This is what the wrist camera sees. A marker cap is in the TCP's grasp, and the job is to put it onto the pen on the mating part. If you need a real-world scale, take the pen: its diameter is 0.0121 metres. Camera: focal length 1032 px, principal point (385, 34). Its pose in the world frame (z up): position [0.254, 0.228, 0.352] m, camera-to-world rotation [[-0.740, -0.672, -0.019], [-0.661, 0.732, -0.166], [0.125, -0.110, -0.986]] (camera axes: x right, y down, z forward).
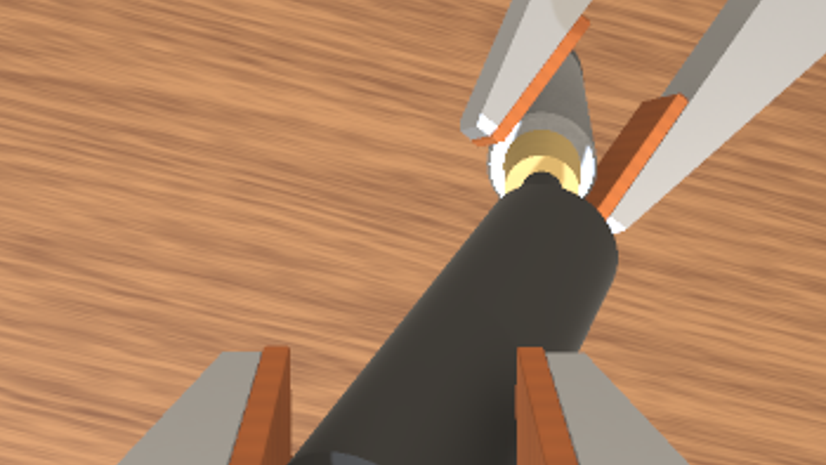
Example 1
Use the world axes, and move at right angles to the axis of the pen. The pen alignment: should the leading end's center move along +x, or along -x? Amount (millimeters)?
-x, 2.8 mm
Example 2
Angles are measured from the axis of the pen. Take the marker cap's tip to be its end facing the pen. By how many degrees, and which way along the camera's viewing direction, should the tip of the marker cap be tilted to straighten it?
6° away from the camera
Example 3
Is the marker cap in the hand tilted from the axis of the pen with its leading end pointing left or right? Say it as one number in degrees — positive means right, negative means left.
17
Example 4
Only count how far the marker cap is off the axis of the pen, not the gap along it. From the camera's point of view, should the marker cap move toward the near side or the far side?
Toward the far side.
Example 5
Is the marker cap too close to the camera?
Yes.
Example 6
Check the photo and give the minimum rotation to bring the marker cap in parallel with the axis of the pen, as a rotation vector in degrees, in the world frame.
[16, -8, 3]
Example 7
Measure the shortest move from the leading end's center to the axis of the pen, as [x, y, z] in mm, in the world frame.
[-2.8, 4.0, -1.7]
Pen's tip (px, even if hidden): (541, 209)
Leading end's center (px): (550, 246)
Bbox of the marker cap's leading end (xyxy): [485, 182, 618, 308]
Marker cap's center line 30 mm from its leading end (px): (453, 398)
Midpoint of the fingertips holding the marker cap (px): (403, 425)
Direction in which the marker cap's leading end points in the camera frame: [0.43, -0.28, 0.86]
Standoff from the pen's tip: 25.3 mm
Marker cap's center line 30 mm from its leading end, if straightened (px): (554, 381)
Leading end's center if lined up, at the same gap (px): (542, 287)
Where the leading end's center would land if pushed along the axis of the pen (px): (548, 174)
